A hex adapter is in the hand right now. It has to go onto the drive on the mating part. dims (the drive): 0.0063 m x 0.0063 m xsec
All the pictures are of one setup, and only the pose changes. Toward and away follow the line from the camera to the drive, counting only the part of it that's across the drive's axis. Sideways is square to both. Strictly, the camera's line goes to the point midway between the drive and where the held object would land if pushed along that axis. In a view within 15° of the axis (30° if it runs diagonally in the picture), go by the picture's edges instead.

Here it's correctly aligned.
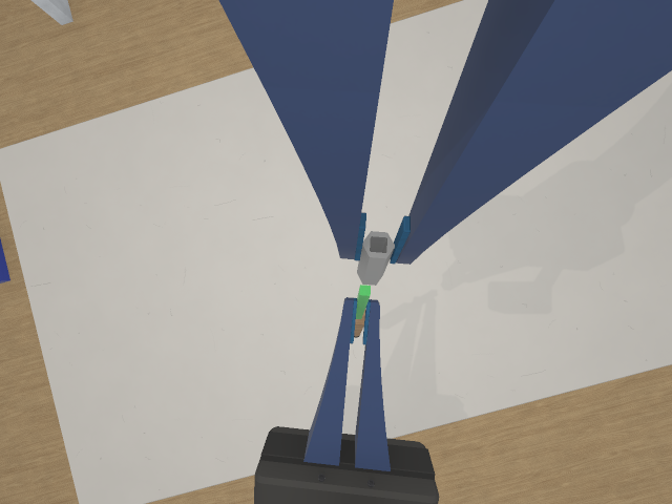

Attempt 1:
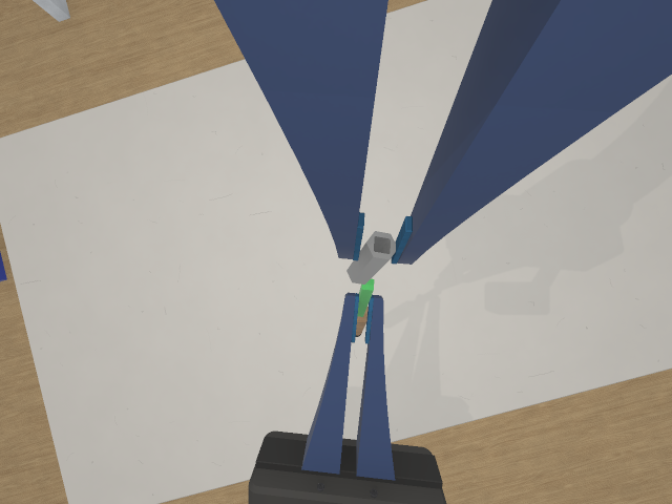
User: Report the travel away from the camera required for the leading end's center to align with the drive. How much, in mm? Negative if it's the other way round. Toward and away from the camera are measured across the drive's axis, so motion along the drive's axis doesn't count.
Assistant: -0.2
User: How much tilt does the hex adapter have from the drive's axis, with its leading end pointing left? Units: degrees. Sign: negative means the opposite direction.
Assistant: 11
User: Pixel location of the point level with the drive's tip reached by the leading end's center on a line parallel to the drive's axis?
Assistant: [357, 281]

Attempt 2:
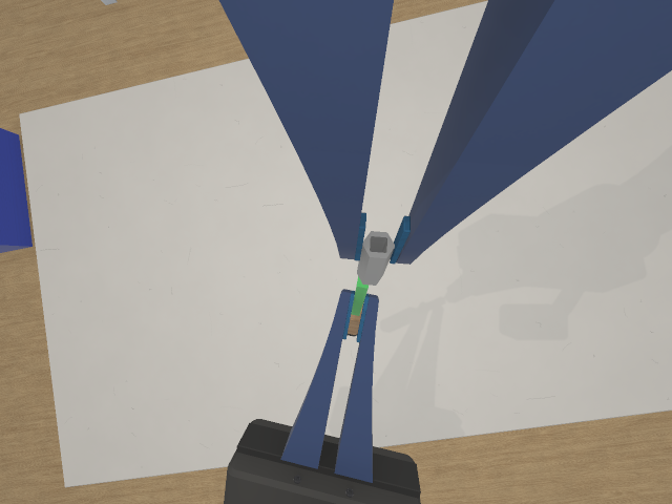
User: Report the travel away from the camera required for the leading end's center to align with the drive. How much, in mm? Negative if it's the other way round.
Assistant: -0.9
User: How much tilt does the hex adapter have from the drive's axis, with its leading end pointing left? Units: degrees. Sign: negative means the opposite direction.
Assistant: 0
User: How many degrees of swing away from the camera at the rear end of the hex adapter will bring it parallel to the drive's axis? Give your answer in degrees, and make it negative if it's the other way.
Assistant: 0
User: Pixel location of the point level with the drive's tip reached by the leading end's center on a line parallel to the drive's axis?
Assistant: [367, 281]

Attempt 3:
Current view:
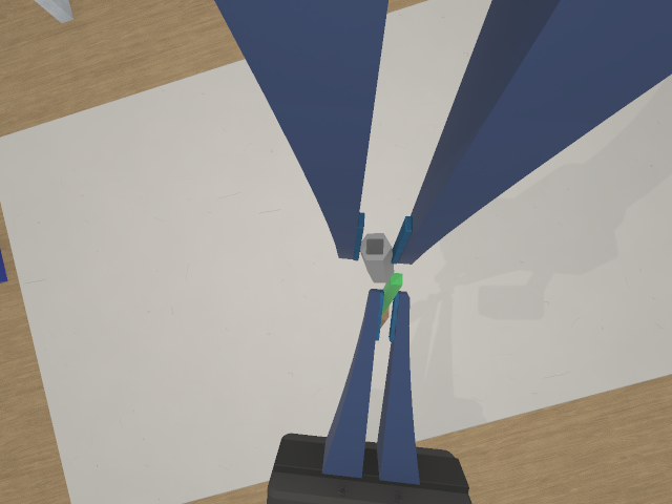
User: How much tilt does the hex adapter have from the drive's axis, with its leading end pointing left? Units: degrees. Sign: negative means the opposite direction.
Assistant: -9
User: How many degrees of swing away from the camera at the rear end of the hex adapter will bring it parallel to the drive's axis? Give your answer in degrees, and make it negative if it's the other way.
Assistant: 8
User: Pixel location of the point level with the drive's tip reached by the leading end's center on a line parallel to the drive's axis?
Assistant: [379, 275]

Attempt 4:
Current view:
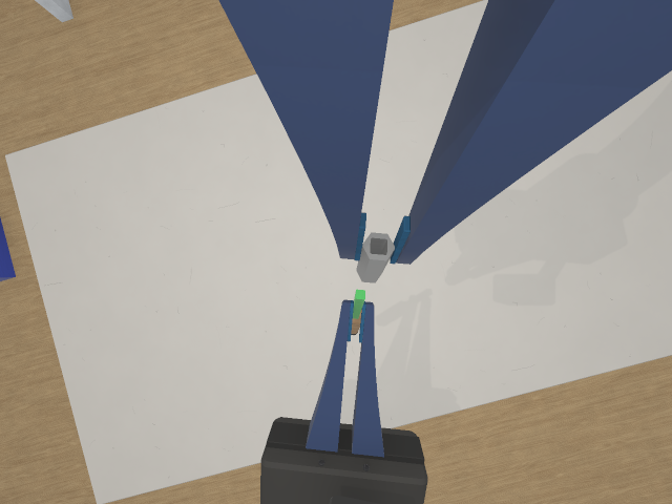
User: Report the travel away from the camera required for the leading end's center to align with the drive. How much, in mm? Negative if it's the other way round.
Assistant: 0.6
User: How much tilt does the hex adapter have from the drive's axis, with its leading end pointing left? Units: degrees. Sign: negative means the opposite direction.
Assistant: 1
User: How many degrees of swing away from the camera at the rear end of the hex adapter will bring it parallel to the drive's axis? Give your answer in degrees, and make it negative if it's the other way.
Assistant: 2
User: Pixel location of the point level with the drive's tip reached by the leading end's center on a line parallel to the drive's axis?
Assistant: [362, 295]

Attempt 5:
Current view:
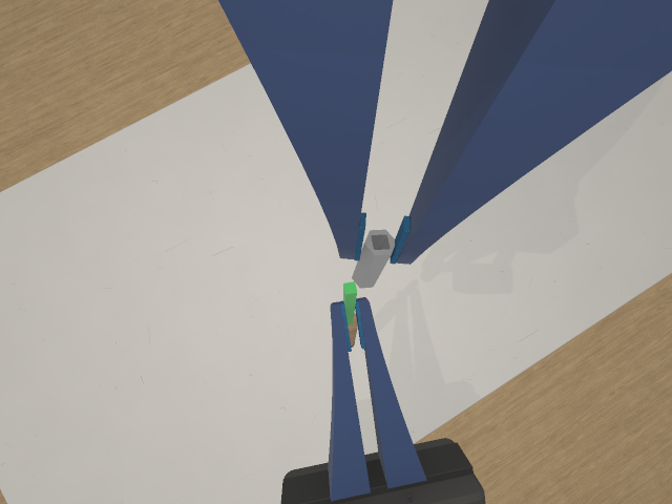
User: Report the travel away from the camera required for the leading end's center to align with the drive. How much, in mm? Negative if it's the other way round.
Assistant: -2.2
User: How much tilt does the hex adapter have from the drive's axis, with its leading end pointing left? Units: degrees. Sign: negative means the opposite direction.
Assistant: 6
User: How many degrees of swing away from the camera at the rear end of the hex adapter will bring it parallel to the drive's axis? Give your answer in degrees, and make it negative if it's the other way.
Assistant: -2
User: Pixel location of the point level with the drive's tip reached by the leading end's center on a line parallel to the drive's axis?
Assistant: [363, 285]

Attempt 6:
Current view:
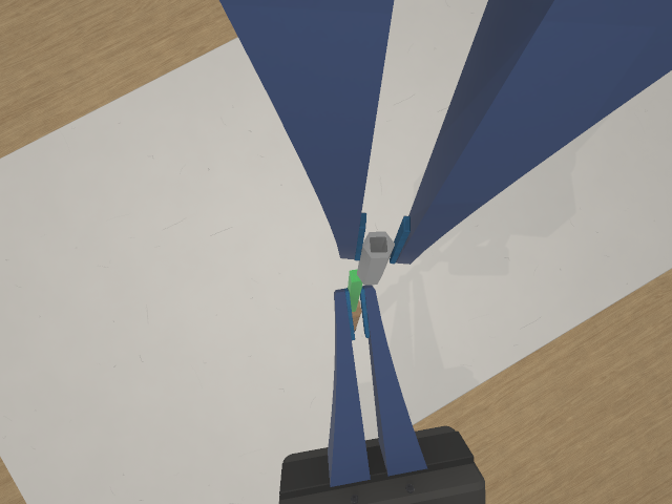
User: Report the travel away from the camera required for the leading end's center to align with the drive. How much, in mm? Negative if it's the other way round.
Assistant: -2.3
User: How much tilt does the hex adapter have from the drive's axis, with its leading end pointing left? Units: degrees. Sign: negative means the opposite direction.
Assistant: 0
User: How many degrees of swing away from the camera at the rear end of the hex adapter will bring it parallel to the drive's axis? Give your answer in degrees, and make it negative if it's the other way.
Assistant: 0
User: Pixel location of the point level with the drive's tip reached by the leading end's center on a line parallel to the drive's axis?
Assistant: [369, 274]

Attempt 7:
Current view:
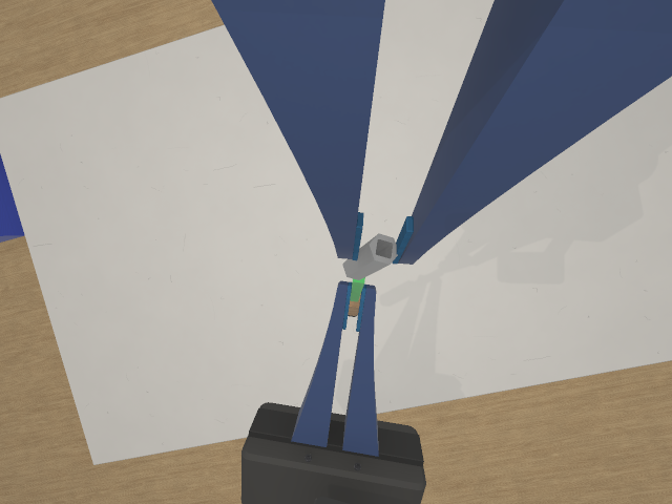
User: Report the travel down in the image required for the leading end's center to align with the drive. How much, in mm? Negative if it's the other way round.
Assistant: 2.2
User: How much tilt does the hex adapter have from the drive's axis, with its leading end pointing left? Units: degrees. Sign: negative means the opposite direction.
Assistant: 17
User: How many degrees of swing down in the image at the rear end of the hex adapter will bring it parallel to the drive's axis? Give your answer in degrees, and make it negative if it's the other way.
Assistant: -1
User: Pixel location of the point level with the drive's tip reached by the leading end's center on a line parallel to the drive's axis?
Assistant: [353, 272]
